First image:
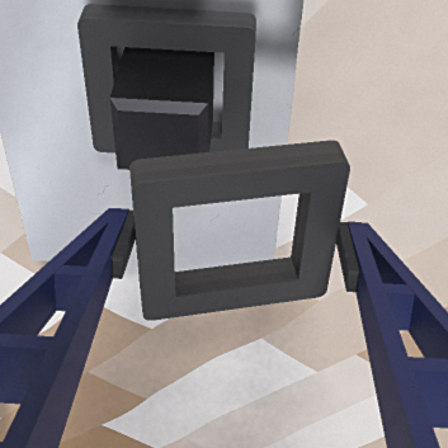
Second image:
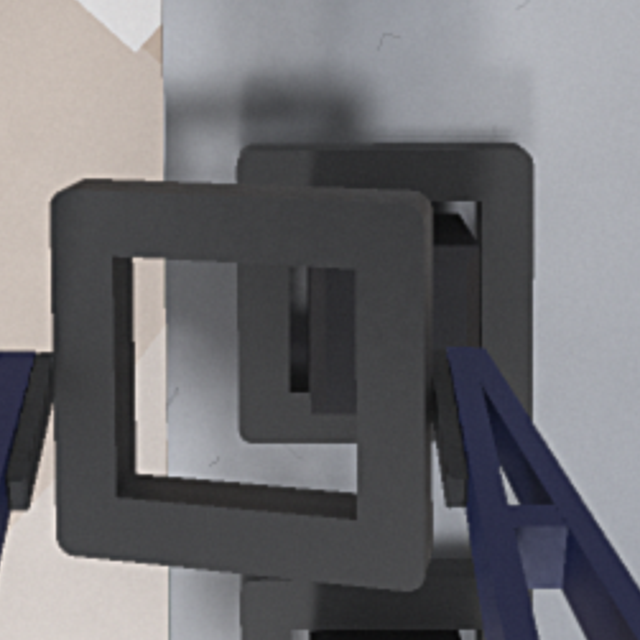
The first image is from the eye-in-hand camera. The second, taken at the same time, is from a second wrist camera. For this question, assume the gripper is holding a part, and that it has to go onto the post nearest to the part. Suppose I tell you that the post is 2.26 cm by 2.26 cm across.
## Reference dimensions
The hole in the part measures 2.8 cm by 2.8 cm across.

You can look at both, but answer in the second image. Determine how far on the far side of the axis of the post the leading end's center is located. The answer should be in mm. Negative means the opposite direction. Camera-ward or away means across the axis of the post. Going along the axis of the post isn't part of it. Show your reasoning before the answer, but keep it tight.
The second image: leading end at [248, 366], post at [396, 334]
The first image: leading end at [234, 222], post at [159, 143]
Let g be the gap along the axis, d the offset away from the second image's camera, and s the offset to the right in the second image
s ≈ -18.5 mm
In the second image it looks -1.1 mm out along the axis: 0.29 g + 0.94 d + 0.16 s = -1.1
In the first image it looks 14.1 mm out along the axis: 0.67 g - 0.71 d + 0.2 s = 14.1
Solving: g = 21.6 mm, d = -4.7 mm
Final answer: -4.7

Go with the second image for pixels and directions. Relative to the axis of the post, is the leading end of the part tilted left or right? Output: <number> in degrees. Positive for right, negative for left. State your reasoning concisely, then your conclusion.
Leading end at [248, 366]
10 mm back along its center line: [225, 395]
If it were straight, that would be at [246, 394]
The difference has a component of 21.2 px left
At about 9.13 px/mm, that's 21.2 / 9.13 = 2.3 mm
Its back end leans asin(2.3 / 10) = 13° that way, so its leading end points right
Final answer: +13

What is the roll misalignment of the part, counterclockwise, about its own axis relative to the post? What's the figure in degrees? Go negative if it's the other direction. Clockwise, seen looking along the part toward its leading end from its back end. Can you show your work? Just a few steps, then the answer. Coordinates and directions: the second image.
Across its leading end, its midline runs from [75, 354] to [432, 379]
Matched to the post, that would run from [75, 354] to [432, 379]
So it's rolled about 0°
Final answer: 0

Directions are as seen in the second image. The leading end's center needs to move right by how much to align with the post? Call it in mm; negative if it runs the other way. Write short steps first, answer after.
Leading end at [248, 366], post at [396, 334]
Gap along the axis ≈ 21.7 mm
Pushed straight on, it lands at [252, 315]
Its miss has a component of 140.6 px left
Scale that way ≈ 7.59 px/mm
Offset = 140.6 / 7.59 = 18.5 mm
Final answer: +18.5
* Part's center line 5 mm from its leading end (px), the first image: [238, 239]
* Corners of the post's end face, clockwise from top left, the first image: [117, 110], [198, 115], [198, 173], [123, 169]
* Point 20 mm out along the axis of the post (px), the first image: [148, 203]
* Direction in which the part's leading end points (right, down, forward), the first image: [-0.20, -0.65, 0.73]
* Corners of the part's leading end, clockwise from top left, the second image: [72, 177], [432, 190], [433, 563], [78, 528]
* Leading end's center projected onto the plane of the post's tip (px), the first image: [238, 156]
